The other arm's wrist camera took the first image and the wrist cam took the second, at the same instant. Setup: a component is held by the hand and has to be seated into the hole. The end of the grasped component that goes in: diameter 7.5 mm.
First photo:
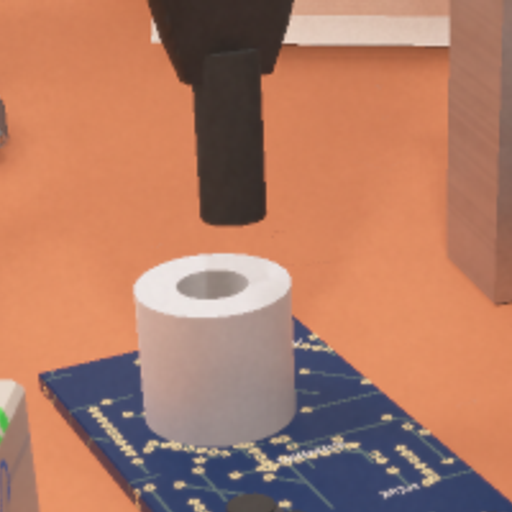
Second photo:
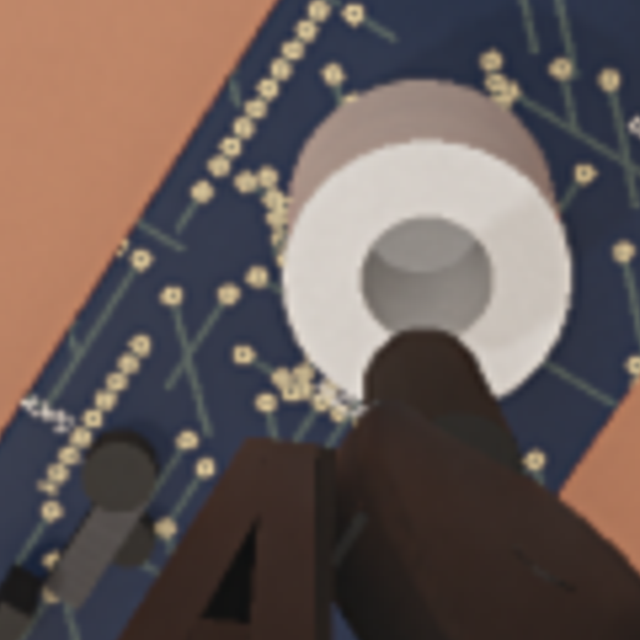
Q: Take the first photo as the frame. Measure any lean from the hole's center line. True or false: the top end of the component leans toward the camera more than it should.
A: False
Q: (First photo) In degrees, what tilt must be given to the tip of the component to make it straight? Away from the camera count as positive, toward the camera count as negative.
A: +6°
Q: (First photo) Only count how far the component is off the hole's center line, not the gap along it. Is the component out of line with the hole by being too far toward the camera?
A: Yes
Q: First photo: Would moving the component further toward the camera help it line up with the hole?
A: No
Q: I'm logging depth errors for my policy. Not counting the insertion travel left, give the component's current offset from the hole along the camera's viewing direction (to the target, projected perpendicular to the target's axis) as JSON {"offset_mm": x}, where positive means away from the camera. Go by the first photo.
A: {"offset_mm": -3}
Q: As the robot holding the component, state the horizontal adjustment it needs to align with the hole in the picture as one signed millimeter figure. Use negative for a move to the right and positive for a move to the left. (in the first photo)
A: +3 mm
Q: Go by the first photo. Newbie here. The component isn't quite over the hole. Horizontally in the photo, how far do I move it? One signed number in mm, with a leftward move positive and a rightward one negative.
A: +3 mm
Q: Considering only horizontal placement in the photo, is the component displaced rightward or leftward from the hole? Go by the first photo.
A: It's displaced rightward.
